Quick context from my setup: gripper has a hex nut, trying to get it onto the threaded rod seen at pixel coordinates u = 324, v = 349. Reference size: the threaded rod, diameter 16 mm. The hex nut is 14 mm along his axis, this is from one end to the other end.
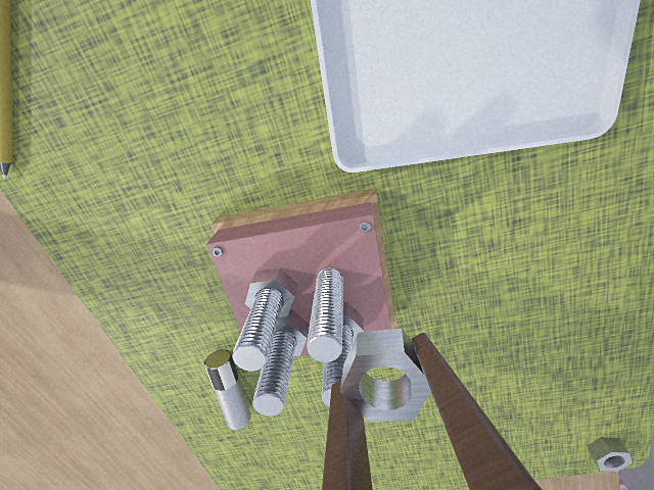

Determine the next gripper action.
Swing the hex nut's tail end 5° to the right and 8° away from the viewer, pivoting on its leading end. Move the hex nut 23.5 mm to the left and 15.7 mm away from the viewer. Then guide it straight on.
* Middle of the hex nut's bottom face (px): (384, 361)
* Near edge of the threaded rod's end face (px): (323, 336)
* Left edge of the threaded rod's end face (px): (307, 349)
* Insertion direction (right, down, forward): [0.05, -0.44, 0.90]
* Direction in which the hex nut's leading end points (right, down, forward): [0.14, -0.31, 0.94]
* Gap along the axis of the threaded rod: 22.5 mm
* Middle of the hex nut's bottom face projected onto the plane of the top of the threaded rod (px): (379, 320)
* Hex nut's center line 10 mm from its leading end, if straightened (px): (387, 384)
